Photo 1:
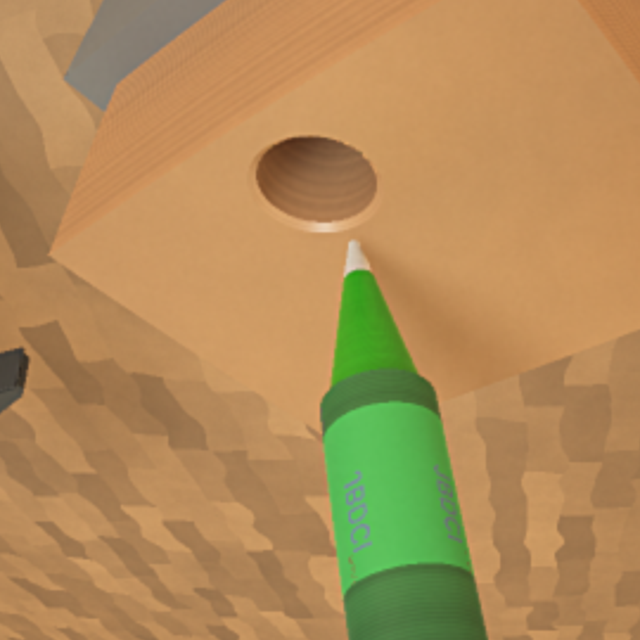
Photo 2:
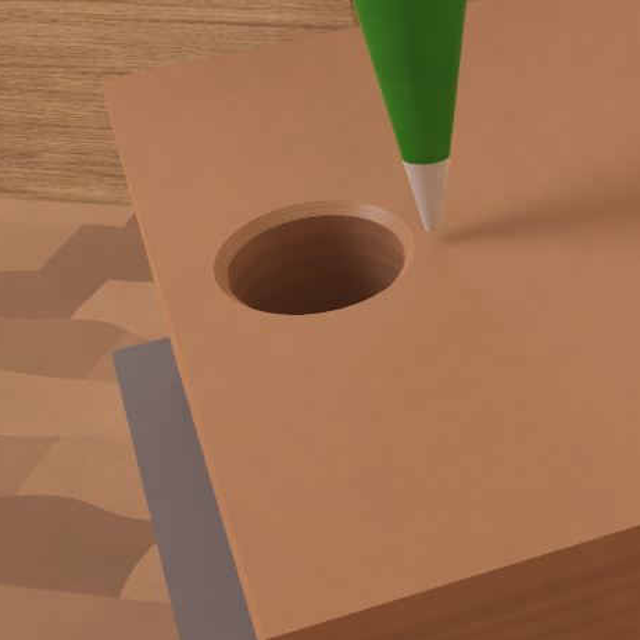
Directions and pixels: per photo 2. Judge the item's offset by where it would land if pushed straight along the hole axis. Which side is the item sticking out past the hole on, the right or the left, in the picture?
right

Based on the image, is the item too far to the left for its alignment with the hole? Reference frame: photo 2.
No

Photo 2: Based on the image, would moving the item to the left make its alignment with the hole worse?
No

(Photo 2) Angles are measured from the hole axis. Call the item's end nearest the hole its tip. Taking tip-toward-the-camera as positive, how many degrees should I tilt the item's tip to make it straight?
-12 degrees

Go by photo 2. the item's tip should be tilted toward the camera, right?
no

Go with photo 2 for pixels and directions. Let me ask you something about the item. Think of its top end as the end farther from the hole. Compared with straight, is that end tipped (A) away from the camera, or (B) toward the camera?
A

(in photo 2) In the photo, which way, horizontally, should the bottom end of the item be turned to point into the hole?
Right
